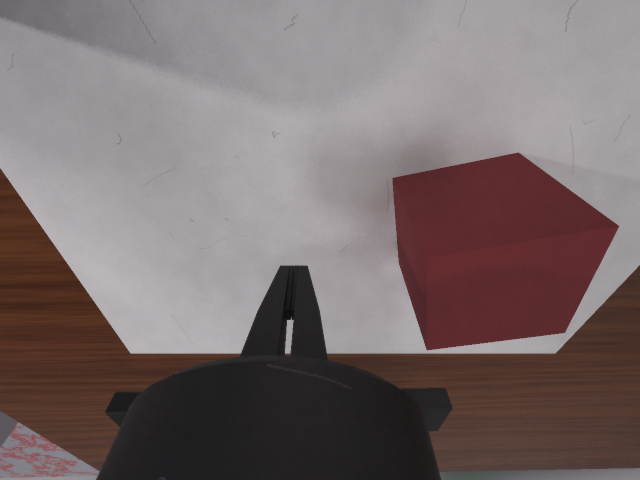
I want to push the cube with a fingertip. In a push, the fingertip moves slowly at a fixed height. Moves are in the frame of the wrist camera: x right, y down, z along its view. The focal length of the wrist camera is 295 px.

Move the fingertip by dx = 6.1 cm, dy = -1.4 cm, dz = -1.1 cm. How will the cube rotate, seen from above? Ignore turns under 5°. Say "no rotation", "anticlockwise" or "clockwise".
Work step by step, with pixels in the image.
The push goes from (294, 269) to (442, 236).
In the image, it goes mostly right.
The center of mass is at (473, 250). Projected to the push's height, it's at (486, 271).
The push's line passes above the center of mass.
Pushing right, above the center of mass, turns it clockwise.
Answer: clockwise

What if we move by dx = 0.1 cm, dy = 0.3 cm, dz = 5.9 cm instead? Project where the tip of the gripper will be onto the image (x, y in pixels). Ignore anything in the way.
(303, 265)

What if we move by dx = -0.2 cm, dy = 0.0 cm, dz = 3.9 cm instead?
(297, 262)

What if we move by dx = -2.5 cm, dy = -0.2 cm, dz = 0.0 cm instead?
(237, 264)

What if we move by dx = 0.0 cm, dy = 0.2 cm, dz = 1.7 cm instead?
(297, 269)

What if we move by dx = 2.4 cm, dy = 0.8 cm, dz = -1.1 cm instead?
(350, 292)

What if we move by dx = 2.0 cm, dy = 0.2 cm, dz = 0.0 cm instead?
(338, 273)

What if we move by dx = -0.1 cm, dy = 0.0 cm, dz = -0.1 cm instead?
(293, 269)

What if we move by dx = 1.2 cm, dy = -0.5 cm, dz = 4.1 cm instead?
(321, 254)
